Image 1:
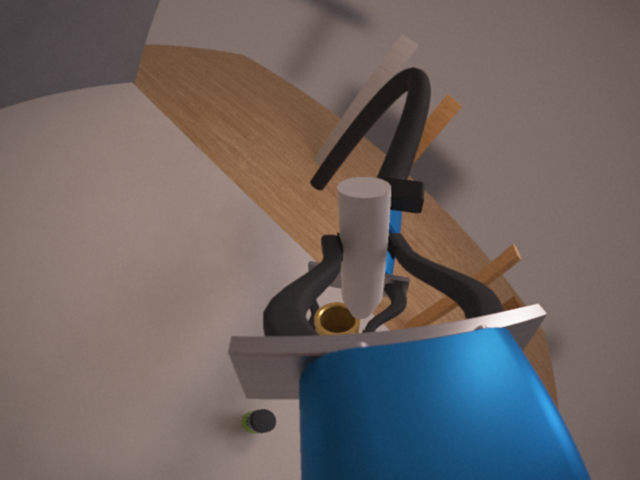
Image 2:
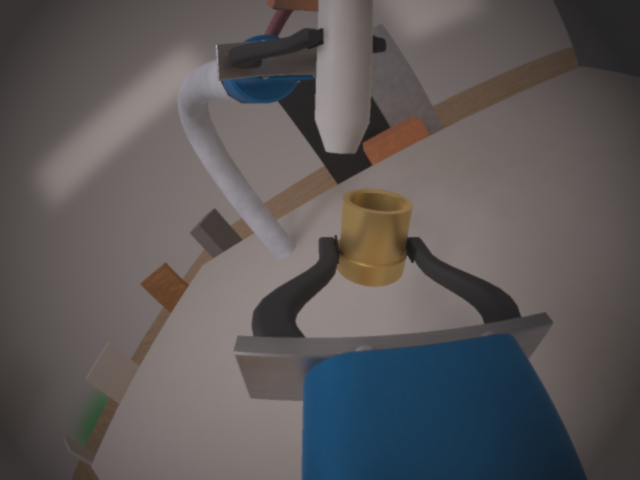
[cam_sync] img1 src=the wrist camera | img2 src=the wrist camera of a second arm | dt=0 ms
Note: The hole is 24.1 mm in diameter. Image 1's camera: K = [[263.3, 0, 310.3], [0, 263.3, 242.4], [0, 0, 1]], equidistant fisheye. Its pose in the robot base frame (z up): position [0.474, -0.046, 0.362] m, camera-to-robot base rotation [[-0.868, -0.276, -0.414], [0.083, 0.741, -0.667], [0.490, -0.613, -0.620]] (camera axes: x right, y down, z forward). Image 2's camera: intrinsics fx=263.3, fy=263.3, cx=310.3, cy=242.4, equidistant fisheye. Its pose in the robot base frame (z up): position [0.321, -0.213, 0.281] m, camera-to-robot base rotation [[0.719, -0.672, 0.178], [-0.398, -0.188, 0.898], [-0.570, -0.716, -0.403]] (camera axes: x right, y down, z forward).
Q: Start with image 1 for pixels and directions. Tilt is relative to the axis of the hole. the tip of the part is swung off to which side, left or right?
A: right

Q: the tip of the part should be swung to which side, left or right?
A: left

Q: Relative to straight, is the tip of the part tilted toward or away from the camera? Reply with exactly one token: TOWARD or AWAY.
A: AWAY

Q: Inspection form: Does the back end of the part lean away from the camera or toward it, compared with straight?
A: The back end leans 3.3° toward the camera.

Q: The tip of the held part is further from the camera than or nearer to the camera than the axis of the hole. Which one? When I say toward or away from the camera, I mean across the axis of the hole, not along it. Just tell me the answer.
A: nearer
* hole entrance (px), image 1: [337, 318]
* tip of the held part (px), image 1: [361, 310]
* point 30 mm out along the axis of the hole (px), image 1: [338, 284]
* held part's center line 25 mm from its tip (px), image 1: [362, 280]
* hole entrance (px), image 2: [378, 199]
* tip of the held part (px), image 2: [340, 151]
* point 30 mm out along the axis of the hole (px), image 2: [383, 130]
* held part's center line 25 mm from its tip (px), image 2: [343, 94]
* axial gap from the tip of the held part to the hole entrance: 19.2 mm
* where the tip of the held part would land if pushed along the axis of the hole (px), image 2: [339, 193]
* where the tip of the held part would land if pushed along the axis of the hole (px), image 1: [358, 330]

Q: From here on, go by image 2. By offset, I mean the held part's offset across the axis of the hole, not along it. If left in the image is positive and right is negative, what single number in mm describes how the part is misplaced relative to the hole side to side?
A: +17.5 mm

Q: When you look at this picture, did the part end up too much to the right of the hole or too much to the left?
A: left

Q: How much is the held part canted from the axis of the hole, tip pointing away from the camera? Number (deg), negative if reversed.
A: -3.9

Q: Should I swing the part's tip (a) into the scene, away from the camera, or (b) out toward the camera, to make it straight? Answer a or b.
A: a
